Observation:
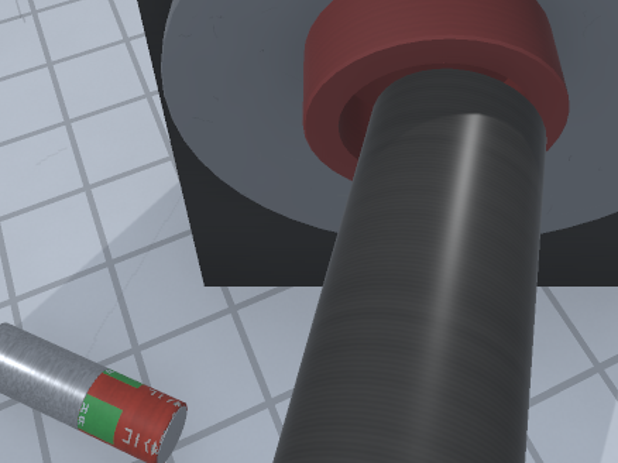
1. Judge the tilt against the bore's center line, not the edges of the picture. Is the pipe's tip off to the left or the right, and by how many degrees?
The right, 13.0°
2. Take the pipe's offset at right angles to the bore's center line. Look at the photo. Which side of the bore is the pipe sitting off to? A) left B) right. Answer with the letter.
B
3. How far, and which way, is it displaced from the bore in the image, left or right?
3 mm right
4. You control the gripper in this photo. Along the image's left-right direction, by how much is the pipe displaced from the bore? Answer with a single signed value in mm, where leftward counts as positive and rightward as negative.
-3 mm
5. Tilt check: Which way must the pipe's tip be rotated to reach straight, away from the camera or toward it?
The tip must be rotated 8.5° toward the camera.
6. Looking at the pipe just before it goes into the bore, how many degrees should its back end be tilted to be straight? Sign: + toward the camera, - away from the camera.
-8.5°
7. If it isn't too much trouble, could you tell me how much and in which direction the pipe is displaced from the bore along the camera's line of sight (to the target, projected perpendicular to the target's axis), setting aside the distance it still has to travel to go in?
3 mm toward the camera
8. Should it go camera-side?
No.
